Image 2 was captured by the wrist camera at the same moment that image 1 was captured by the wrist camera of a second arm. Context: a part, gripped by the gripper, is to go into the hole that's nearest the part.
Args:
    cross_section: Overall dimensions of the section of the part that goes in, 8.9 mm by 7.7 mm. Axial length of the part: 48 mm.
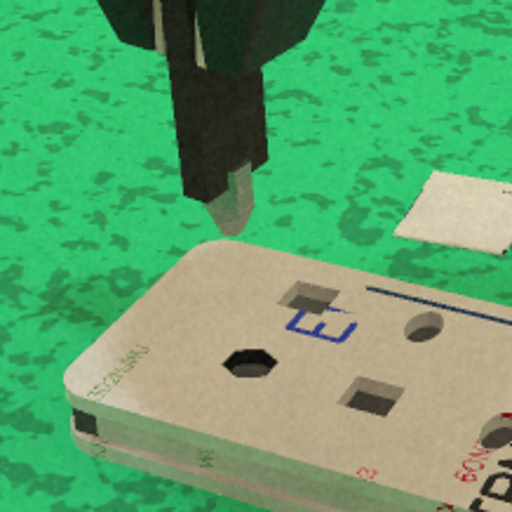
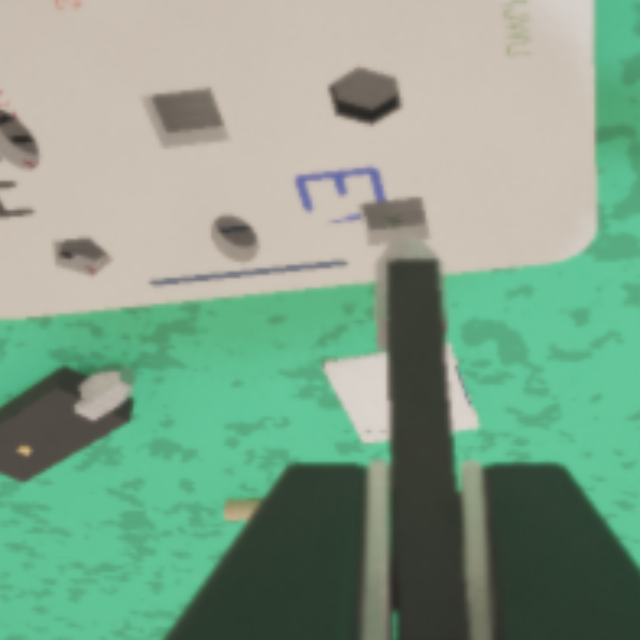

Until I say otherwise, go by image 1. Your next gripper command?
Swing the part's tail end 2 degrees right, pivoting on its tip. Turn it 9 degrees counterclockwise, as seen from its tail end. Move the part 2.2 mm right and 5.6 mm toward the camera. Then slide it straight in.
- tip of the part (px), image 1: (231, 230)
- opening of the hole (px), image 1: (250, 363)
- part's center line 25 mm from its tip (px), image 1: (218, 90)
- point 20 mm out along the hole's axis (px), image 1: (246, 266)
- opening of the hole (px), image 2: (365, 96)
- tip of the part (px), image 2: (407, 247)
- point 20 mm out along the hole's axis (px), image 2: (362, 205)
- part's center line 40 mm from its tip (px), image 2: (426, 587)
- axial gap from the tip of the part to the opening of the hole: 24.0 mm
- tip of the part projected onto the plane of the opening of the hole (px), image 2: (404, 113)
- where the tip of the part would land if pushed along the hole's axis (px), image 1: (237, 347)

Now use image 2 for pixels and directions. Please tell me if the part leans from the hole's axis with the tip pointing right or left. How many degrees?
left, 1 degree
